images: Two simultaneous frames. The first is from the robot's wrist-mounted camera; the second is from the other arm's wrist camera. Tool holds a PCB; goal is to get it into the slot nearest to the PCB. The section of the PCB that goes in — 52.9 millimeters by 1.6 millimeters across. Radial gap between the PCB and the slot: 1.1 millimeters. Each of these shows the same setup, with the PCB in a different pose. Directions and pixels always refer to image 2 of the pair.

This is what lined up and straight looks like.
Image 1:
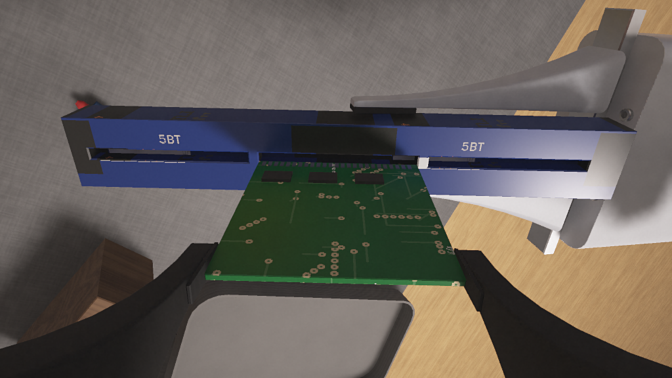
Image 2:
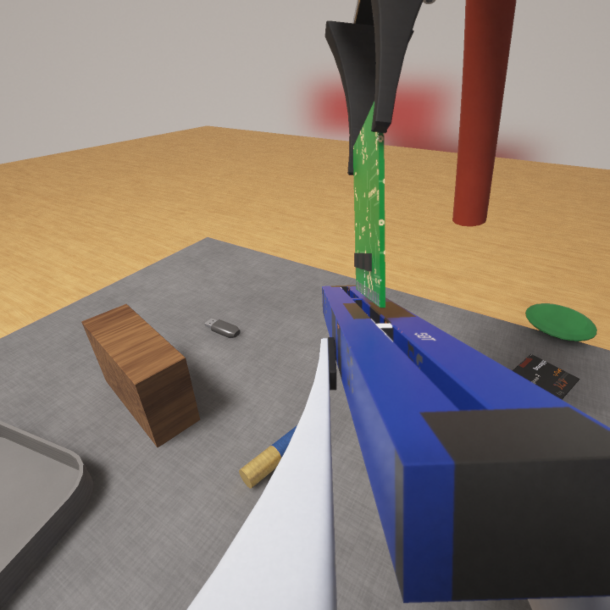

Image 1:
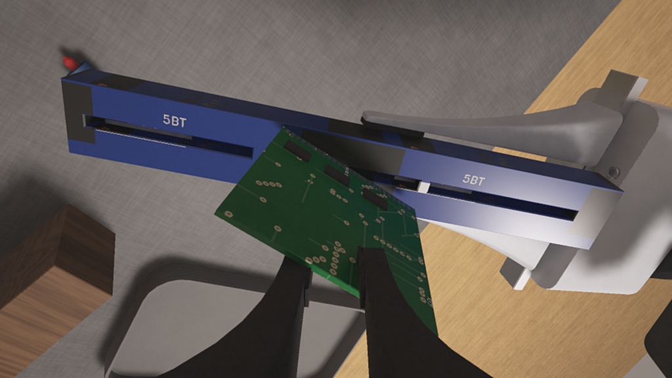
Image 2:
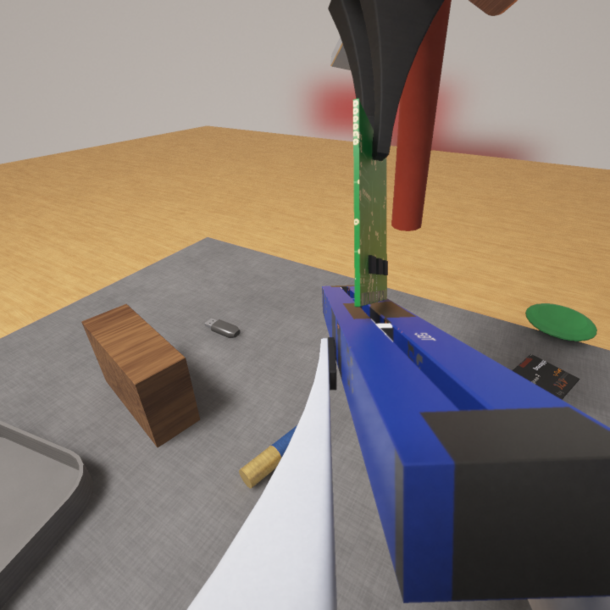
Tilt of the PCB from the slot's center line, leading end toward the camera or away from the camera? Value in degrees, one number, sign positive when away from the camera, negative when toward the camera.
-5
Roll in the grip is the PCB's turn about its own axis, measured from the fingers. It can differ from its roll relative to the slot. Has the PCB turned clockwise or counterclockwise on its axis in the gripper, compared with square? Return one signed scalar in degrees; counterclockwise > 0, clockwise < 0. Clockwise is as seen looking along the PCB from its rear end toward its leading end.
-31
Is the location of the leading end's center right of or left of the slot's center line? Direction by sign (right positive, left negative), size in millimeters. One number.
2.1

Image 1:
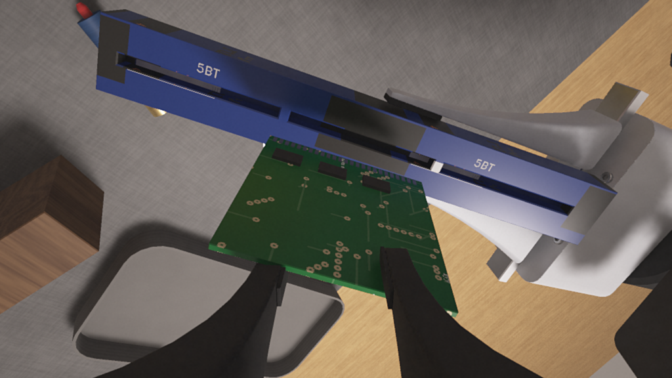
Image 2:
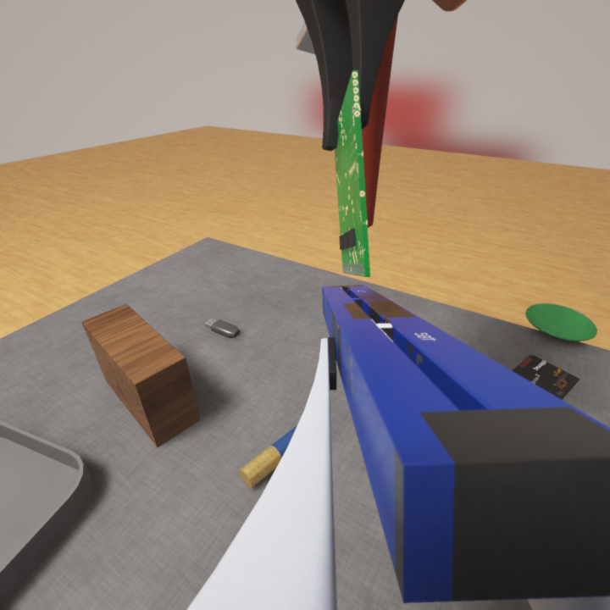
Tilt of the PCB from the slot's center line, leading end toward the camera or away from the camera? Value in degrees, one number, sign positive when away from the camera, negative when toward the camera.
-1
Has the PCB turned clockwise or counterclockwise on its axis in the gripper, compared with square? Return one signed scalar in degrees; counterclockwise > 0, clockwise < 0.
-16
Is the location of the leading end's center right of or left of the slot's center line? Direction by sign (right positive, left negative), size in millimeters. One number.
-4.9

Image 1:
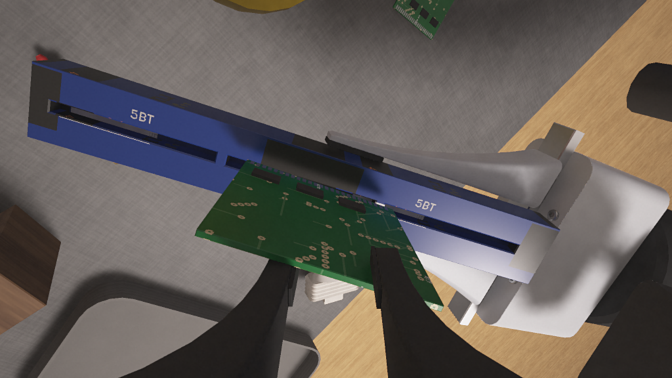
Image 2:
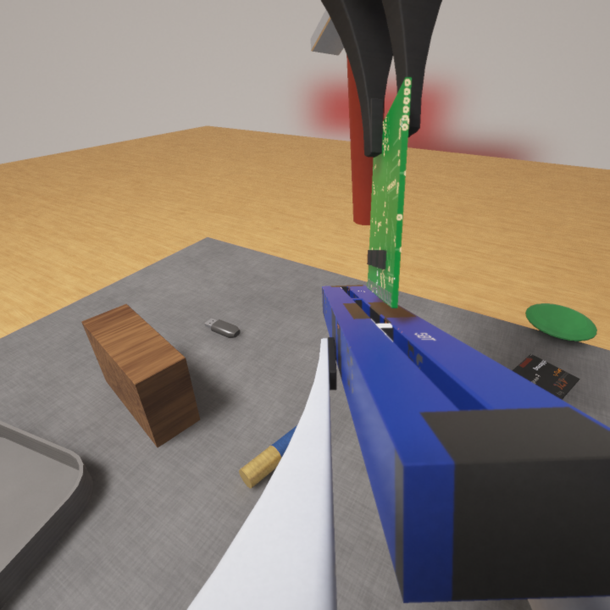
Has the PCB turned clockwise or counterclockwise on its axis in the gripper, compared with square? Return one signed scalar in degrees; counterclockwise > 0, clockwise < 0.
-19
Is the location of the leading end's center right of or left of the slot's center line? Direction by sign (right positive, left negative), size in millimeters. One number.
4.0

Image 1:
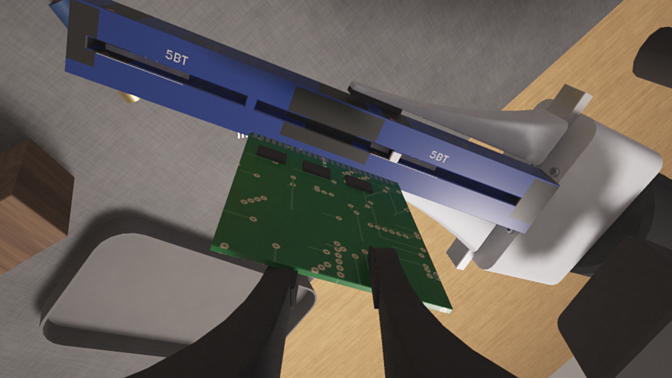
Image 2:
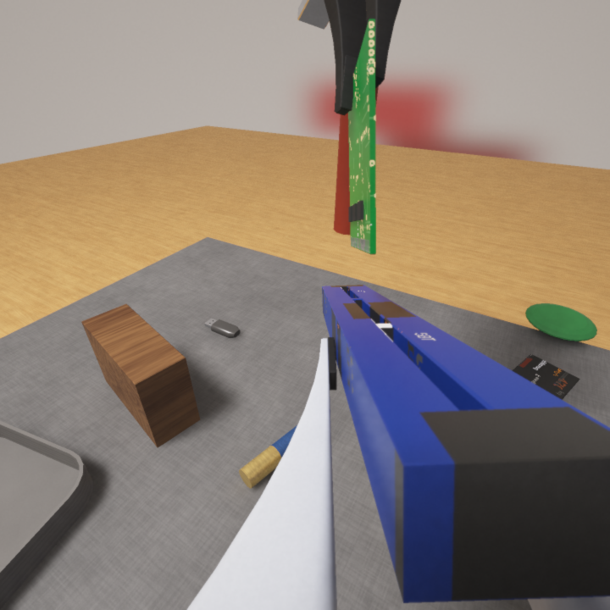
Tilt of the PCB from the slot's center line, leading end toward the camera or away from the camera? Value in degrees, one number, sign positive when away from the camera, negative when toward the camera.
3
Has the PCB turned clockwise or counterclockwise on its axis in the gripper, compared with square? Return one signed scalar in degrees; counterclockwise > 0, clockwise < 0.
-21
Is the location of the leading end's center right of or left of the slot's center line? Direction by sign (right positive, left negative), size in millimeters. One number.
-2.2
